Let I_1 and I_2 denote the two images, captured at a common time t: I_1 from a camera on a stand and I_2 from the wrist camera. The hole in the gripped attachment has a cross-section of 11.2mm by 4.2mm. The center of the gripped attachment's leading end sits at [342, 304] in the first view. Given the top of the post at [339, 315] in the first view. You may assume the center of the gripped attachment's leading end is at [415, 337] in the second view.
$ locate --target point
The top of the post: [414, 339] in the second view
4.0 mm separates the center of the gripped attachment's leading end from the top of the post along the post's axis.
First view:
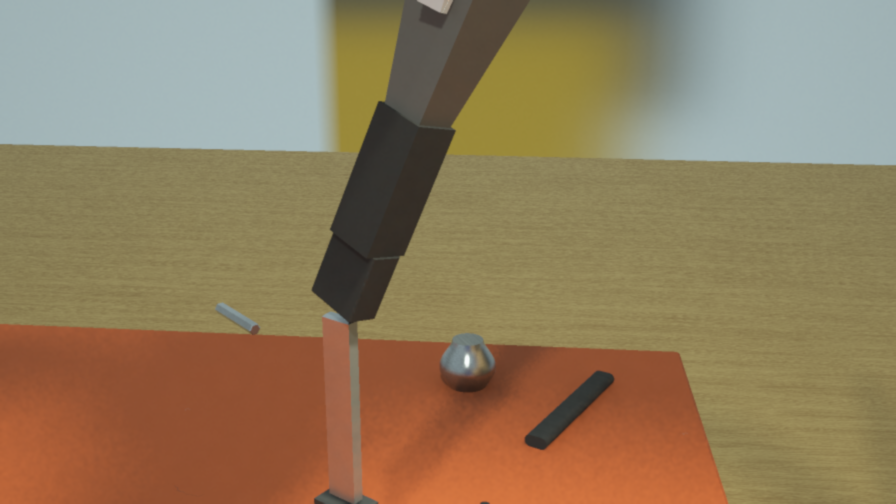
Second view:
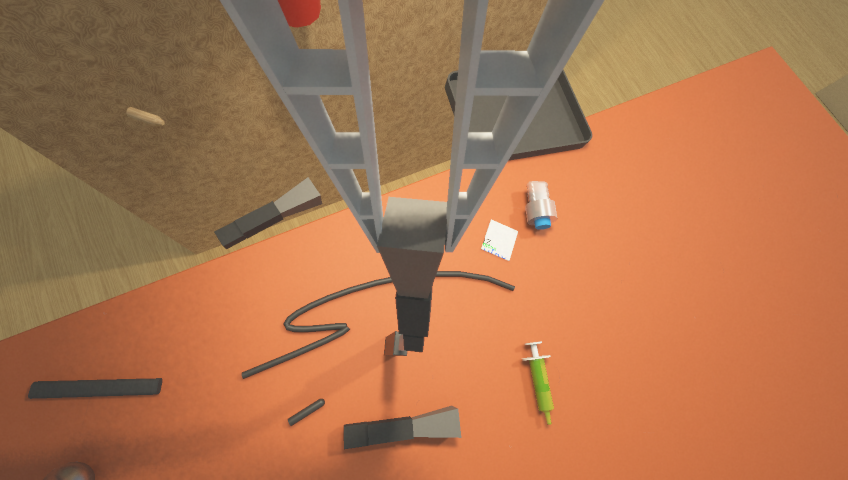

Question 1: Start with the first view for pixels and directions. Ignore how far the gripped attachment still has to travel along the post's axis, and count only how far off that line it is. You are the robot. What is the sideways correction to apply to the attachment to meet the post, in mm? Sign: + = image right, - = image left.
-1 mm
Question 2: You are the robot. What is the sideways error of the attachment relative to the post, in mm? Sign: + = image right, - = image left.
+1 mm
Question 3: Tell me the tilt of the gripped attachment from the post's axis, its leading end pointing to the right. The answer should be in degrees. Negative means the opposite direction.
-21
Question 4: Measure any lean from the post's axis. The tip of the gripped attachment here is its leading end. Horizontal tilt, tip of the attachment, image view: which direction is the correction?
Right
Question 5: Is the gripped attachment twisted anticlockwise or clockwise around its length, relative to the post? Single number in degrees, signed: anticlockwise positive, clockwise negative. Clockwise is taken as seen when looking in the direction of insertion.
-4
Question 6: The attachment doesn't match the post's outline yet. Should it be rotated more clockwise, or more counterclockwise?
It should be rotated more counterclockwise.
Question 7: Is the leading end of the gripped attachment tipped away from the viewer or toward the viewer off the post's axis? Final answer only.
Away
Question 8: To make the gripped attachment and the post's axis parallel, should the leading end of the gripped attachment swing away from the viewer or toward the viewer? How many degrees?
6° toward
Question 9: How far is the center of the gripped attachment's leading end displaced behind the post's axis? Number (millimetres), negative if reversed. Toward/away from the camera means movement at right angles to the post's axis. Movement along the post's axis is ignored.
-1
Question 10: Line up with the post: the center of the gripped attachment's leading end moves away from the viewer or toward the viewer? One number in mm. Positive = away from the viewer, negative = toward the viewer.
+1
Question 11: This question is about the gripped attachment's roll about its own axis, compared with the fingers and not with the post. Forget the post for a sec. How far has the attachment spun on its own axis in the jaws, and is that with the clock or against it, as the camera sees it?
8 degrees with the clock
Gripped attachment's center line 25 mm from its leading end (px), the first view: [371, 232]
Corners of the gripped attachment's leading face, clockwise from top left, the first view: [309, 290], [336, 287], [375, 319], [348, 323]
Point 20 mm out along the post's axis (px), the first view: [337, 253]
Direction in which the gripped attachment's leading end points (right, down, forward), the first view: [-0.37, 0.86, 0.34]
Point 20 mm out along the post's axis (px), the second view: [419, 338]
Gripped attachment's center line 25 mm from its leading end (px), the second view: [415, 318]
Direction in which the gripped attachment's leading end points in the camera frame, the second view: [-0.02, 0.62, 0.79]
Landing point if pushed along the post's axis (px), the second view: [414, 337]
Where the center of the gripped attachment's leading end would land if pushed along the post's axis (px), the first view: [343, 317]
